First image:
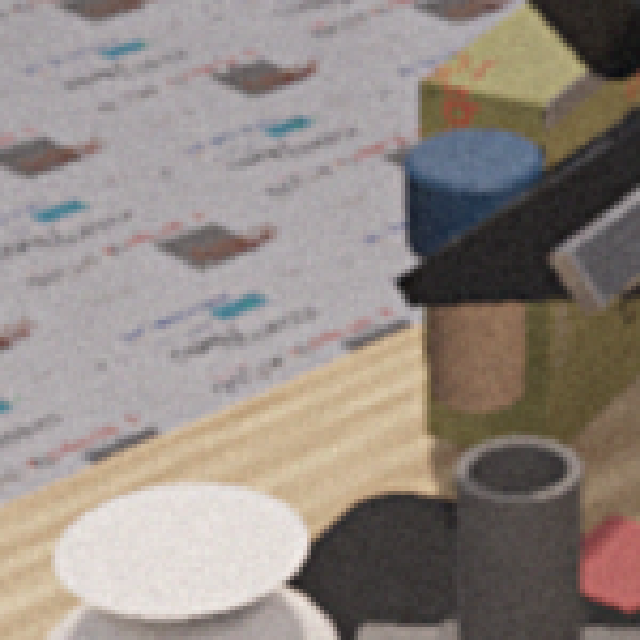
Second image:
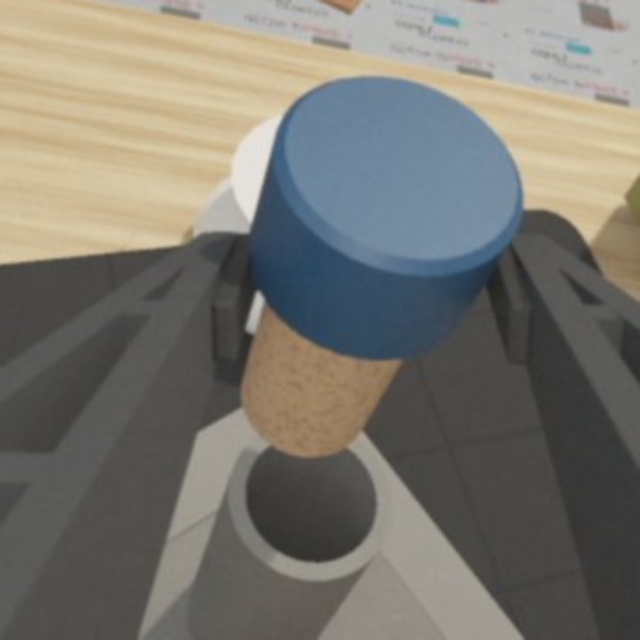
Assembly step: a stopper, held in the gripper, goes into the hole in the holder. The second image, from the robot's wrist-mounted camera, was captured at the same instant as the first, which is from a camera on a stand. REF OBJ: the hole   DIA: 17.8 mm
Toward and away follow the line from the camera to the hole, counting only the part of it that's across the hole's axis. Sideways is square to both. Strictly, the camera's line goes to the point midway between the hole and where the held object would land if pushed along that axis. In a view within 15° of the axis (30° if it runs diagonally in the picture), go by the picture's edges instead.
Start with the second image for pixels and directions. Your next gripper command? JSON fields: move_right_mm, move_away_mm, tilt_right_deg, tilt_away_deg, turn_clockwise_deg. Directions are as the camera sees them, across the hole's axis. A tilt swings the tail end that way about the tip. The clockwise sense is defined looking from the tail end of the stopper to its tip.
{"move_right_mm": 6.0, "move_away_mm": -4.1, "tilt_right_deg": 0, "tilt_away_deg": 0, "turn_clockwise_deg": 0}

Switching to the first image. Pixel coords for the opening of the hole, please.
[518, 469]

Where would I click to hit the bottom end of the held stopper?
[477, 388]

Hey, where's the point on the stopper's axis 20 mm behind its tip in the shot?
[475, 285]

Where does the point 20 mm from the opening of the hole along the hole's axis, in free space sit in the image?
[517, 367]

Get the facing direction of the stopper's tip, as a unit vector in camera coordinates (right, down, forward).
[-0.02, 0.95, 0.31]

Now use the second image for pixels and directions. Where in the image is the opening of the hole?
[312, 496]

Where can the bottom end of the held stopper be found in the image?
[305, 396]

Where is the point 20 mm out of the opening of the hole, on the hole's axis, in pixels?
[347, 426]

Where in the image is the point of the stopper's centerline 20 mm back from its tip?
[342, 308]

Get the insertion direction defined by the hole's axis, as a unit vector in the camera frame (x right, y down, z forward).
[-0.24, 0.61, 0.75]

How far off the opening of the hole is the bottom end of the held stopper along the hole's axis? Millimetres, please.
15 mm

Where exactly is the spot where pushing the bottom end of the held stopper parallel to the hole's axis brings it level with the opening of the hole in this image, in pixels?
[282, 450]

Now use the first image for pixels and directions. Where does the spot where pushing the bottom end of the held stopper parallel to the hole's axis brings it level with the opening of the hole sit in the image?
[478, 465]

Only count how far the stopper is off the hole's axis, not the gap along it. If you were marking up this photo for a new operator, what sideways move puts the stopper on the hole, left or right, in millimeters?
Right, 7 mm

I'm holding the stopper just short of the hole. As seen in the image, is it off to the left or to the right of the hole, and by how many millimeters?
To the left, 7 mm
